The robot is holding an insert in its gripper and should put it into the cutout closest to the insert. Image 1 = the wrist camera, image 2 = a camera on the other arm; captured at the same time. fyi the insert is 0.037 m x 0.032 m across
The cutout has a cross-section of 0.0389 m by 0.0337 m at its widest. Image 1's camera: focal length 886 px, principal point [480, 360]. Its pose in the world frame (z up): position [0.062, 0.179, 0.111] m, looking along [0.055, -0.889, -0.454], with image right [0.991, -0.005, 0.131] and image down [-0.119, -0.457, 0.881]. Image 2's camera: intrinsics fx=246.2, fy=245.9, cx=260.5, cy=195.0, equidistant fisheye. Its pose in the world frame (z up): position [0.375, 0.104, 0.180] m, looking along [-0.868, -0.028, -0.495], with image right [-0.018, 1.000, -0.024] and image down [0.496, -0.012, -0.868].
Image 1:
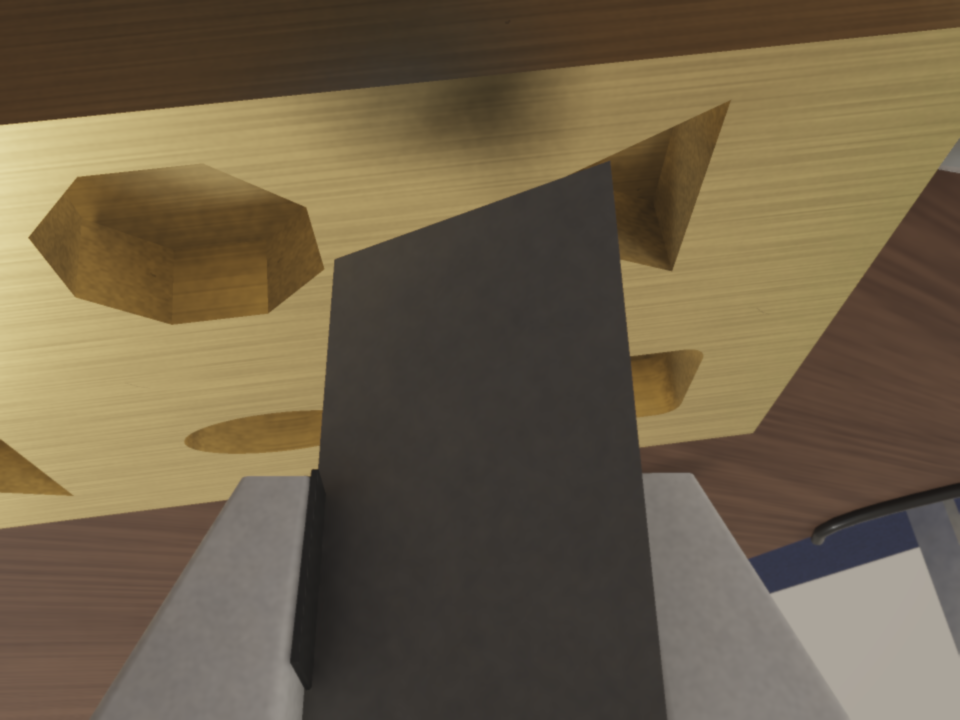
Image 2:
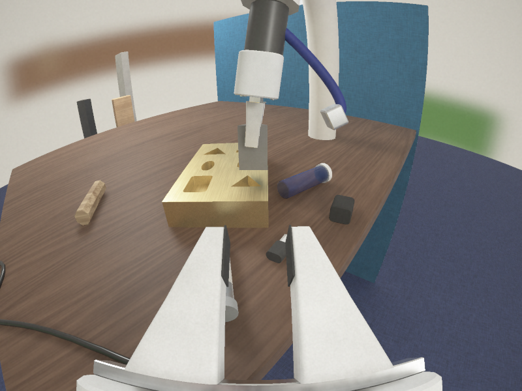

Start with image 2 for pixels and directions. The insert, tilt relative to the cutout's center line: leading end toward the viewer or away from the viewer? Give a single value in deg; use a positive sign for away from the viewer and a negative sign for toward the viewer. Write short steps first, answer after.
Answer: If it were straight, the insert would be seen about 67° from end-on
It's seen about 74° from end-on
Its tail end leans 74 - 67 = 7° away from the viewer, so its leading end points toward the viewer
Answer: -7
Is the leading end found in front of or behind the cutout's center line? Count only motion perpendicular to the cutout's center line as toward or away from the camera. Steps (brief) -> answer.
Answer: Image 2: leading end at [253, 167], cutout at [246, 182]
Image 1: leading end at [504, 258], cutout at [620, 205]
Let g be the gap along the axis, d the offset away from image 2's camera, and s the offset to the right in image 2
s ≈ 10.6 mm
In image 2 it looks 19.2 mm out along the axis: 0.89 g + 0.45 d - 0.01 s = 19.2
In image 1 it looks -15.4 mm across the axis (right is positive): -0.98 d + 0.2 s = -15.4
Solving: g = 12.7 mm, d = 17.9 mm
Answer: behind
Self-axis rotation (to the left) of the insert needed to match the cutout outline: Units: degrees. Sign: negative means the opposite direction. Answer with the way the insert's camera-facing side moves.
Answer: -1
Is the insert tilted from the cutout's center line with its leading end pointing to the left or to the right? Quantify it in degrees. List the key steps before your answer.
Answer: Leading end at [253, 167]
20 mm back along its center line: [253, 153]
If it were straight, that would be at [253, 153]
The difference has a component of 0.3 px to the right
At about 0.77 px/mm, that's 0.3 / 0.77 = 0.4 mm
Its tail end leans asin(0.4 / 20) = 1° that way, so its leading end points to the left
Answer: left, 1°
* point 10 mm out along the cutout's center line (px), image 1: [635, 264]
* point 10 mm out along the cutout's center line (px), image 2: [246, 175]
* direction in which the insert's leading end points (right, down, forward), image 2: [0.01, 0.92, 0.39]
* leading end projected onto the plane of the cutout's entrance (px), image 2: [254, 176]
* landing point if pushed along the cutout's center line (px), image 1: [490, 179]
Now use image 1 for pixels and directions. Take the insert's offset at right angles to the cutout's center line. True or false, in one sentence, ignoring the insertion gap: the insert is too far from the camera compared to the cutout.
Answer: False, it is not too far from the camera.
